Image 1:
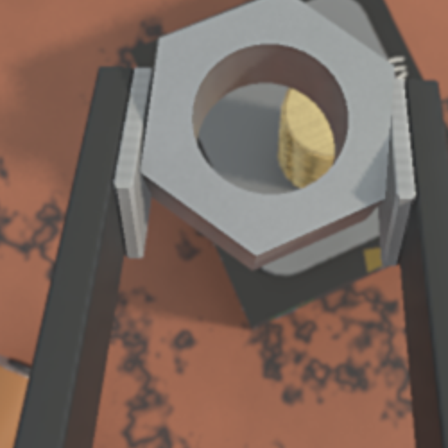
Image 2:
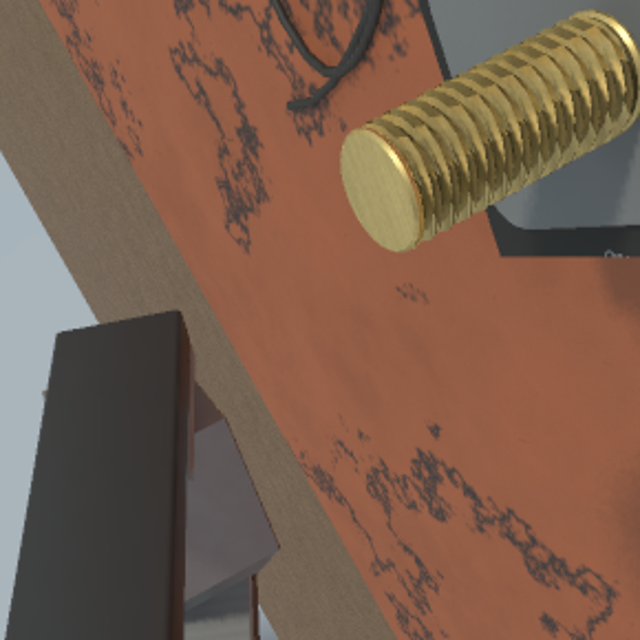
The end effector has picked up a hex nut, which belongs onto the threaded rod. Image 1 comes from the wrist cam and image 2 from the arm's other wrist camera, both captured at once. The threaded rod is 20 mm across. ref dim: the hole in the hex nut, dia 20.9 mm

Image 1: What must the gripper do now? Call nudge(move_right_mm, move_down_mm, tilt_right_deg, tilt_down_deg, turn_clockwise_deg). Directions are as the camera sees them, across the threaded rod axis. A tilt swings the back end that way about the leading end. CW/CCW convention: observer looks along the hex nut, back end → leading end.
nudge(13.3, -17.6, -2, 2, 0)
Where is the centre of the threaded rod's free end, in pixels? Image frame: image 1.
(331, 110)
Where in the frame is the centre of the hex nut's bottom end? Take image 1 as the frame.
(265, 148)
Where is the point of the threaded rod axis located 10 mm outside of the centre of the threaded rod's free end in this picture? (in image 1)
(335, 96)
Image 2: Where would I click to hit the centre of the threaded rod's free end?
(376, 194)
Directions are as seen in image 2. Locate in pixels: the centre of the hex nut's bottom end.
(212, 458)
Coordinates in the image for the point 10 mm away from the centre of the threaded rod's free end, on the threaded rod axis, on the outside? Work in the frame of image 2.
(319, 224)
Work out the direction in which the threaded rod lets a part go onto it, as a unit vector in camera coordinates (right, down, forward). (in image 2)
[0.85, -0.50, 0.18]
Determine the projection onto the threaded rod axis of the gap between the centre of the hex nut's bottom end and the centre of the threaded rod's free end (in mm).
42 mm
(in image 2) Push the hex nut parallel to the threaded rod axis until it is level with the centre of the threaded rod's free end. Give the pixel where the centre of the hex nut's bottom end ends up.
(458, 317)
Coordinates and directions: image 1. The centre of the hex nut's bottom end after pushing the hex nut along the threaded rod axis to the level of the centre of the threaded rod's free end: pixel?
(264, 195)
